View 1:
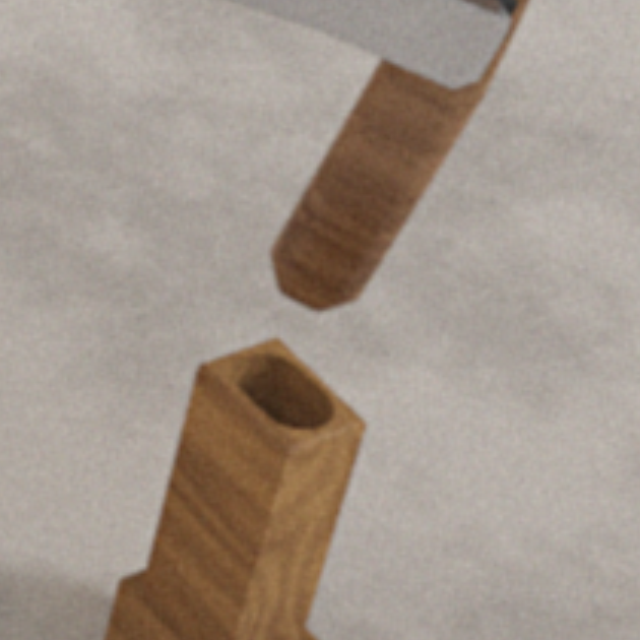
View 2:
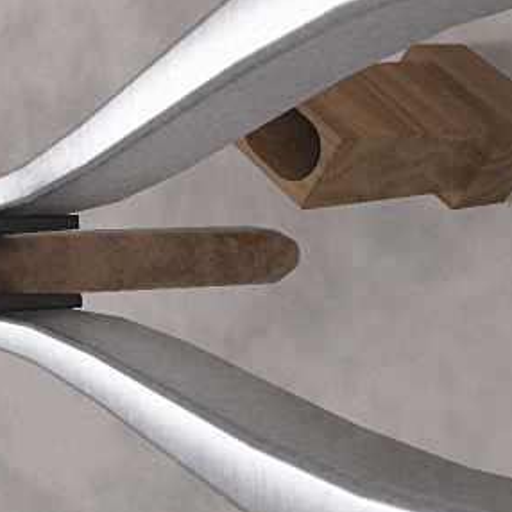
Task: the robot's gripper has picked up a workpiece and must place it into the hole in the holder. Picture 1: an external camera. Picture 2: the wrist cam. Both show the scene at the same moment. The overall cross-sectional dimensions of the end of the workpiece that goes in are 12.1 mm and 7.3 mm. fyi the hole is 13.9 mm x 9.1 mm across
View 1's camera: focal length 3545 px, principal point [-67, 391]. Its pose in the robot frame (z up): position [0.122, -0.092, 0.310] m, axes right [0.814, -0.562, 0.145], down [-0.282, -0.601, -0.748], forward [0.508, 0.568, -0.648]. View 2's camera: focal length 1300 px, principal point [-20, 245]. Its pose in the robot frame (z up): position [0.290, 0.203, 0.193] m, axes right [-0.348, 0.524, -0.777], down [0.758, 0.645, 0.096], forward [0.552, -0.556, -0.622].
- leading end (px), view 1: [303, 292]
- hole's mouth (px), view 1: [283, 391]
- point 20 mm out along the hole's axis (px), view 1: [320, 257]
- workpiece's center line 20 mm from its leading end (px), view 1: [372, 178]
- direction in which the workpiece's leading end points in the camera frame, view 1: [-0.32, 0.63, 0.71]
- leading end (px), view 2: [282, 253]
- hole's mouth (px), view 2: [281, 136]
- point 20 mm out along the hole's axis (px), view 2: [180, 143]
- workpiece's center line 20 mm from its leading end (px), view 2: [158, 258]
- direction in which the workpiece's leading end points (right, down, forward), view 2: [0.89, -0.03, 0.45]
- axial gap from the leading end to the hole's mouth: 2.6 mm
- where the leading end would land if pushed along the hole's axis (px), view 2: [294, 251]
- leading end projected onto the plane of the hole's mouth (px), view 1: [298, 309]

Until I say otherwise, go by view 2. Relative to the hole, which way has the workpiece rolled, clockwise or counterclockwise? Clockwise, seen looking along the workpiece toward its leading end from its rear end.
counterclockwise

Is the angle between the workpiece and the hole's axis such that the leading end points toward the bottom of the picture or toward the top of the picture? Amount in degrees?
5° down

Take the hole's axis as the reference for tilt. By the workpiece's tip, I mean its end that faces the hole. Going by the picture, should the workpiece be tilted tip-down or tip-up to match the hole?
tip-up

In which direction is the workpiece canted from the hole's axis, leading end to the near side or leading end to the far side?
near side
